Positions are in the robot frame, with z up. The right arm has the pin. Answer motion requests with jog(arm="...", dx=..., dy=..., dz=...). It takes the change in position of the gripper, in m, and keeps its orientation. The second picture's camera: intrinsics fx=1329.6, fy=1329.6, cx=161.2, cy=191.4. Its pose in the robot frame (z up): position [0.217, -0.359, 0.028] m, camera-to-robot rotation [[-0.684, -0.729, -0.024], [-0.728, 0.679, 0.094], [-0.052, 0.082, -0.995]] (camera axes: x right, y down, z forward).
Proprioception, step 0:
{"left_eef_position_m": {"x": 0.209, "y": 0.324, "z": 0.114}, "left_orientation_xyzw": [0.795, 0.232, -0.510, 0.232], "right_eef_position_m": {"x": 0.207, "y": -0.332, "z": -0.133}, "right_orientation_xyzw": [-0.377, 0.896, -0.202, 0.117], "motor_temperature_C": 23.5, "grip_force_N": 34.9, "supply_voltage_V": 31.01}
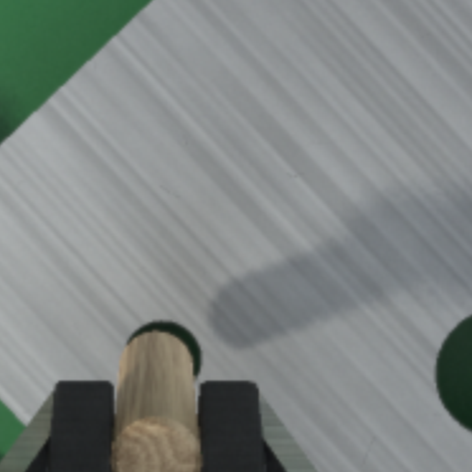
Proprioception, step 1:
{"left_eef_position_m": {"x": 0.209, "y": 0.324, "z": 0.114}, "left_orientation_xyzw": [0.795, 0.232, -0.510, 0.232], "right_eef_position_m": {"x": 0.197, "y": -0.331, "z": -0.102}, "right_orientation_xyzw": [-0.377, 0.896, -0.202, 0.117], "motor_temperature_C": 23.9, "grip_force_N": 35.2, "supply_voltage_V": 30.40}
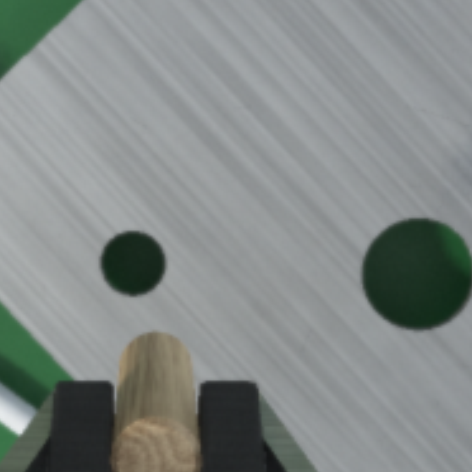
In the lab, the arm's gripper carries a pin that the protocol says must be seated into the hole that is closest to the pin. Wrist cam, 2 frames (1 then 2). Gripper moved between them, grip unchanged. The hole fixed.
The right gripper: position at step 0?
{"x": 0.207, "y": -0.332, "z": -0.133}

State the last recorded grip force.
35.2 N
